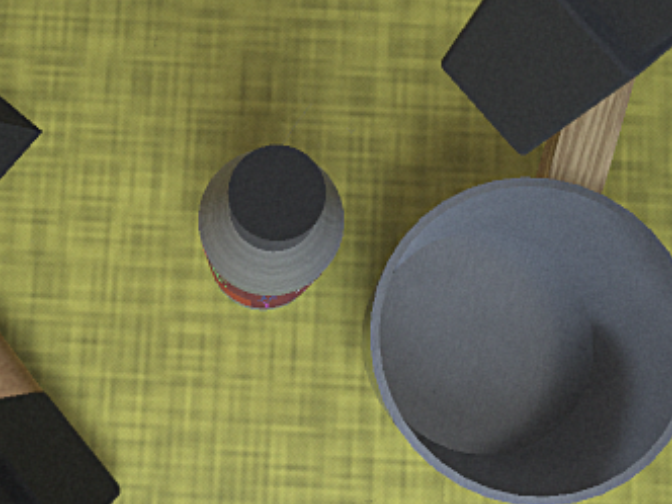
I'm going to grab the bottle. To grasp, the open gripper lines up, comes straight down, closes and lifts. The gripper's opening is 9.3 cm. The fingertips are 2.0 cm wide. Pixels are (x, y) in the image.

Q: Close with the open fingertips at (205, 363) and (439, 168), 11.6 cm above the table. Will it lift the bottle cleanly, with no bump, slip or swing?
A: No.
